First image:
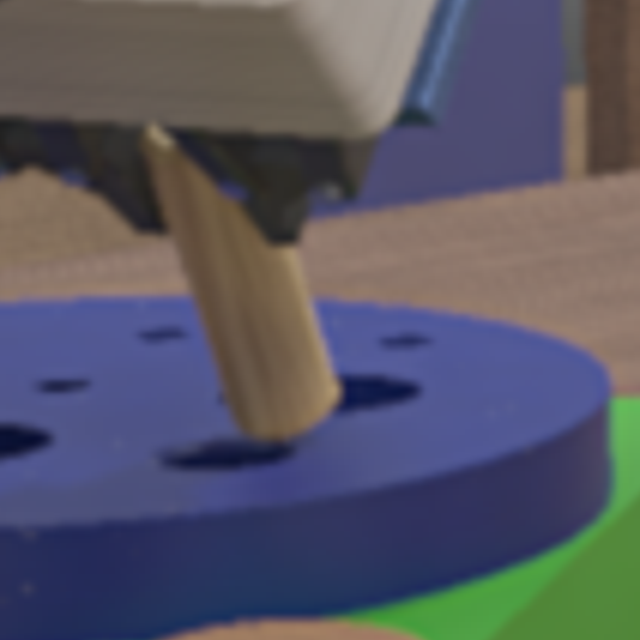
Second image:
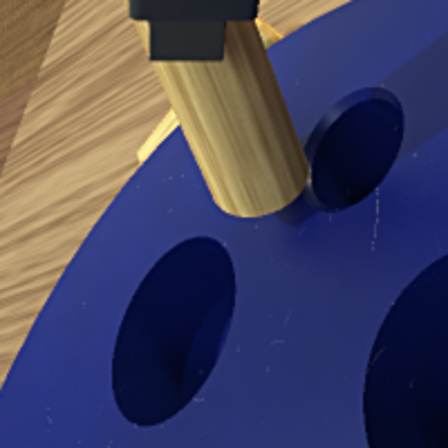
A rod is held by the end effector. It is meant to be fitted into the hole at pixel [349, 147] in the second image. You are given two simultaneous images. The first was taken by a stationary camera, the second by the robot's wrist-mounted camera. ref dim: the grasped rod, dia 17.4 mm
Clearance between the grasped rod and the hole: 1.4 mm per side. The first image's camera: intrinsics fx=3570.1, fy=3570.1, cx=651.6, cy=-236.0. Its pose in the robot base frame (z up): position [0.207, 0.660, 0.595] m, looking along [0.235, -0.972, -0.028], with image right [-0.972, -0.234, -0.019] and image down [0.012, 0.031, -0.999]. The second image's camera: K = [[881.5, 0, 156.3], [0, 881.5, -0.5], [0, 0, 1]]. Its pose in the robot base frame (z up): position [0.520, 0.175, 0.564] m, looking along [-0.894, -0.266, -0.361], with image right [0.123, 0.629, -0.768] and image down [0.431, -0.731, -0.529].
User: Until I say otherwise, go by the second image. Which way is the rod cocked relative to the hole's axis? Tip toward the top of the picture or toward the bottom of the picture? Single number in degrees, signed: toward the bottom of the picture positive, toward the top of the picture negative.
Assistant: 26
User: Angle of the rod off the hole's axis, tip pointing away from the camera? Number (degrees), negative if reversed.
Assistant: 15
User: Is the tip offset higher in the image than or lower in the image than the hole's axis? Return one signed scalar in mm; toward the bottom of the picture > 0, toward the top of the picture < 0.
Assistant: 13.4
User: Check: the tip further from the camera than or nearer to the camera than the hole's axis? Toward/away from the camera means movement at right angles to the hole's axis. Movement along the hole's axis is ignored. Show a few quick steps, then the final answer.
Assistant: The second image: tip at (262, 186), hole at (349, 147)
The first image: tip at (286, 411), hole at (223, 454)
Let g be the gap along the axis, d the offset away from the second image's camera, and s the offset downward in the second image
s ≈ 13.4 mm
In the second image it looks 8.4 mm out along the axis: 0.8 g + 0.59 d - 0.03 s = 8.4
In the first image it looks 10.2 mm across the axis (right is positive): 1.0 d = 10.2
Solving: g = 3.5 mm, d = 10.2 mm
Answer: Further
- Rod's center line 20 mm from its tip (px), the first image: (256, 314)
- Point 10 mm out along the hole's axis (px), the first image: (222, 390)
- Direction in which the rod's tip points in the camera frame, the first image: [0.19, 0.85, 0.49]
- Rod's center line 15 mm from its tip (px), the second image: (237, 123)
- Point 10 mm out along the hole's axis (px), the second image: (306, 118)
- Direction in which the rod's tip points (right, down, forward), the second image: [0.34, 0.80, 0.50]
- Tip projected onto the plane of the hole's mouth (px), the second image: (277, 195)
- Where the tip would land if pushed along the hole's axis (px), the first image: (287, 433)
